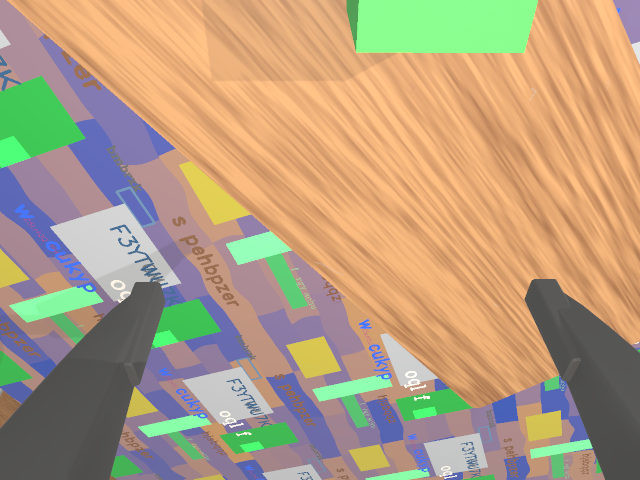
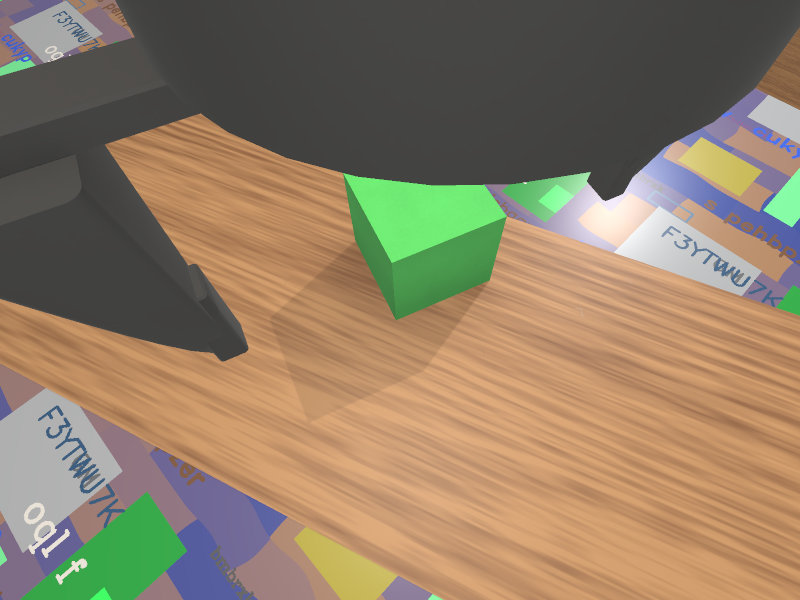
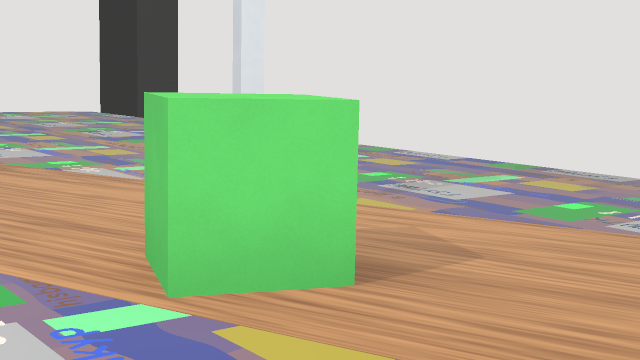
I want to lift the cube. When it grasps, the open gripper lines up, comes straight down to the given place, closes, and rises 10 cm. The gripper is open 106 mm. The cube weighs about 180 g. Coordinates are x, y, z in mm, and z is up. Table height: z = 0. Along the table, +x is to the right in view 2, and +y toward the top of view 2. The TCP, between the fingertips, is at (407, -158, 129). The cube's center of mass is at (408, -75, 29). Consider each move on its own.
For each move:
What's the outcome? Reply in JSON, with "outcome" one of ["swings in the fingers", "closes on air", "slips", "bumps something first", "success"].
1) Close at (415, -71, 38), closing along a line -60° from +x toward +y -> {"outcome": "success"}
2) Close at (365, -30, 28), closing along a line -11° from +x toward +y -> {"outcome": "bumps something first"}
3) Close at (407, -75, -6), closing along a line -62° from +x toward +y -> {"outcome": "bumps something first"}
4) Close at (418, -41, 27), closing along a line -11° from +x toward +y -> {"outcome": "slips"}
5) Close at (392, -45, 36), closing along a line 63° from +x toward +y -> {"outcome": "slips"}
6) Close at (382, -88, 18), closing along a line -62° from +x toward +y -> {"outcome": "success"}
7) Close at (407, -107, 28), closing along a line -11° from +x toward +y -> {"outcome": "slips"}
